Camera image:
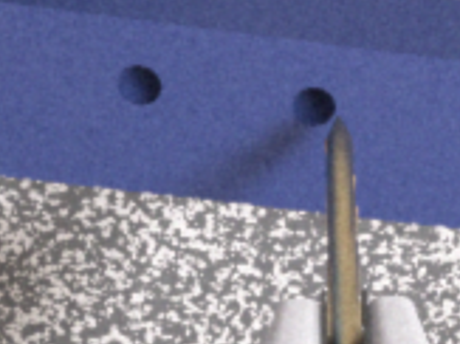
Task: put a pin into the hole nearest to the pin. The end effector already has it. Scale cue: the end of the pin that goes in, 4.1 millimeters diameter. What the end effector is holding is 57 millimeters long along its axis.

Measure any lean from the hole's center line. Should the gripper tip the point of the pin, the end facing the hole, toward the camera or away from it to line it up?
Away from it

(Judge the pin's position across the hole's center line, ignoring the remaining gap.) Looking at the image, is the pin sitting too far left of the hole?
No
